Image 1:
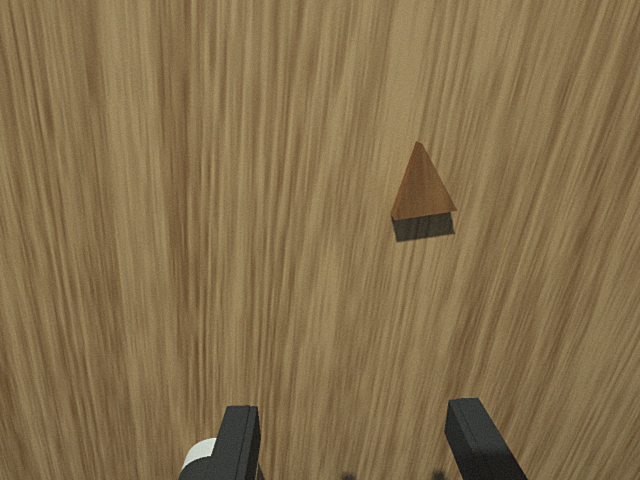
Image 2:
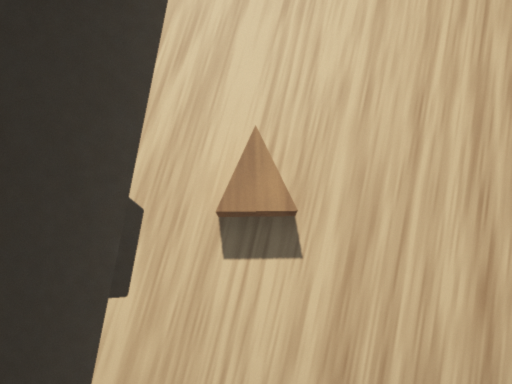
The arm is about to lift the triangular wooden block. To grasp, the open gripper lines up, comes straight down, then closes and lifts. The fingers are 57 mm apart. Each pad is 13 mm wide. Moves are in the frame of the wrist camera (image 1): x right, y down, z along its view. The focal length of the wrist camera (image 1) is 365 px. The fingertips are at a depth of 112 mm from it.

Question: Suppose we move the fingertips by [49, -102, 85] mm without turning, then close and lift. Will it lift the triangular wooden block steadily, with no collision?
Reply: Yes.
